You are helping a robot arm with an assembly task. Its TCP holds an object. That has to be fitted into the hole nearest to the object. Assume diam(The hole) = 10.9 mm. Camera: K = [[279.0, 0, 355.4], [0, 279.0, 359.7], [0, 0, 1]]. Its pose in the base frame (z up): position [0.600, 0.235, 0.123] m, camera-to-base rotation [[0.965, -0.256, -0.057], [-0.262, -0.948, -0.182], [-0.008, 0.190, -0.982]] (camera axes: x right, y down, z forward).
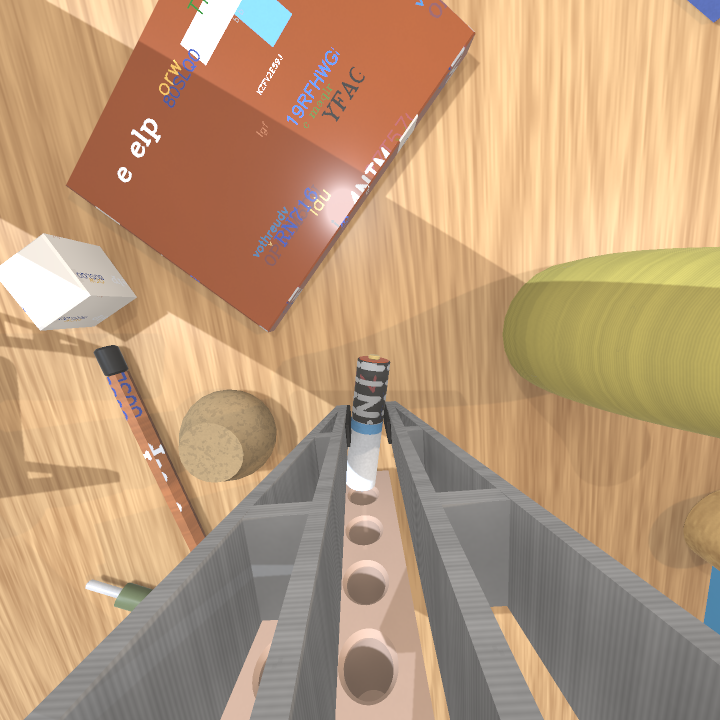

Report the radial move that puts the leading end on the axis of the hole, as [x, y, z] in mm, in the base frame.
[0.1, 0.0, 3.3]

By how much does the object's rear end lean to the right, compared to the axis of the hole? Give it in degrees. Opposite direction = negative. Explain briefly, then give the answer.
Leading end at (360, 482)
30 mm back along its center line: (369, 400)
If it were straight, that would be at (352, 400)
The difference has a component of 16.6 px to the right
At about 3.04 px/mm, that's 16.6 / 3.04 = 5.5 mm
Its rear end leans asin(5.5 / 30) = 11° that way, so its leading end points to the left
So: +11

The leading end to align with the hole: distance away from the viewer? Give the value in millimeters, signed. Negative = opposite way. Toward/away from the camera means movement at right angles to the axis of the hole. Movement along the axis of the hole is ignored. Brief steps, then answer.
Leading end at (360, 482), hole at (364, 529)
Gap along the axis ≈ 16.0 mm
Pushed straight in, it lands at (363, 522)
Its miss has a component of 7.3 px away from the viewer
Scale that way ≈ 2.18 px/mm
Offset = 7.3 / 2.18 = 3.3 mm
So: -3.3

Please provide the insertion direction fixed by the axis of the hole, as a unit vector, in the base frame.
[-0.18, -0.98, 0.00]
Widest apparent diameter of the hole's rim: 31 px
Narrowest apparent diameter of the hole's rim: 24 px
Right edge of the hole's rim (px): (379, 527)
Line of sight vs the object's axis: 56°
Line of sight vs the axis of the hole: 48°
